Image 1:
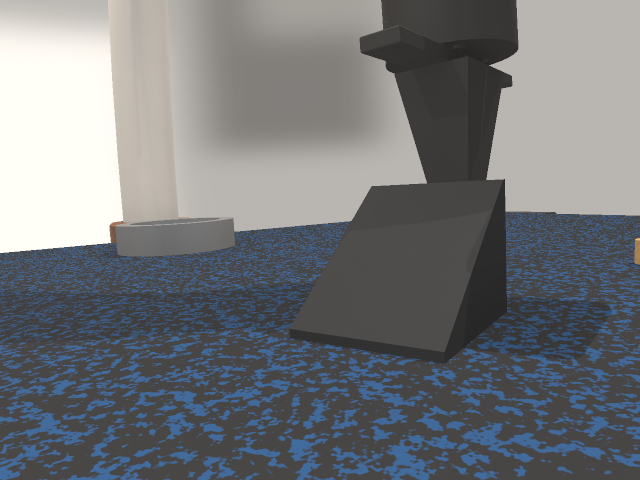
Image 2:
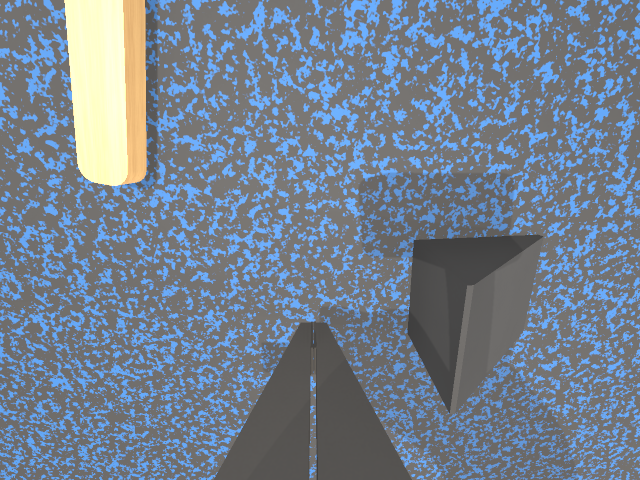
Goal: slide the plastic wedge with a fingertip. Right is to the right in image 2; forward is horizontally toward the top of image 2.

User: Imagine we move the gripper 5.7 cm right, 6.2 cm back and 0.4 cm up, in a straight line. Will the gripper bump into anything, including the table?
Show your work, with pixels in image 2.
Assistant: Path of the gripper's tip: (313, 333) to (432, 448)
Height above the table: 2.1 cm to 2.5 cm
Nothing is in the way.
Answer: No

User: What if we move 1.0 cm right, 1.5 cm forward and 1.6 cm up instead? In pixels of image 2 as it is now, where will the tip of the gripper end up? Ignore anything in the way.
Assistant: (340, 324)

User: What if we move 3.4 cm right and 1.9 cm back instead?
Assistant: (390, 368)

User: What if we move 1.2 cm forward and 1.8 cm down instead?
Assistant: (313, 288)

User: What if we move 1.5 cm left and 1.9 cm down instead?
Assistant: (283, 310)
